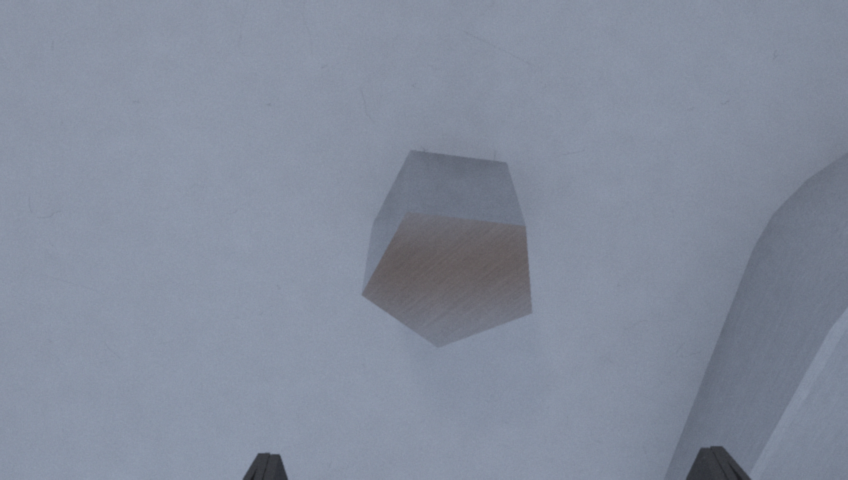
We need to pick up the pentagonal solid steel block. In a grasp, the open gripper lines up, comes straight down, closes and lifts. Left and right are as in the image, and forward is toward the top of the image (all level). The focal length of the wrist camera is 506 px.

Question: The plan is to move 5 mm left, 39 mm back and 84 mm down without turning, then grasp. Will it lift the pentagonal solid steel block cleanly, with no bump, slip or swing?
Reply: No
